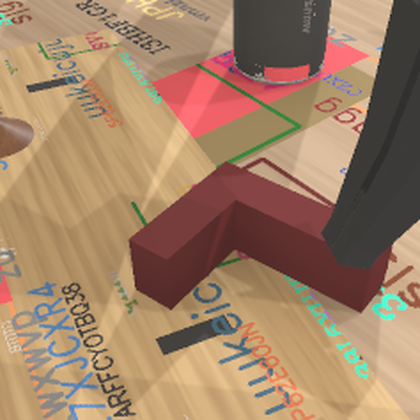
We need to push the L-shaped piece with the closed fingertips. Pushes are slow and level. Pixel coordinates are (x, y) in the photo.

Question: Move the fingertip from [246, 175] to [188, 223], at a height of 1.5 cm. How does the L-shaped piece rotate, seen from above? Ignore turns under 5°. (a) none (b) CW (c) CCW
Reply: c
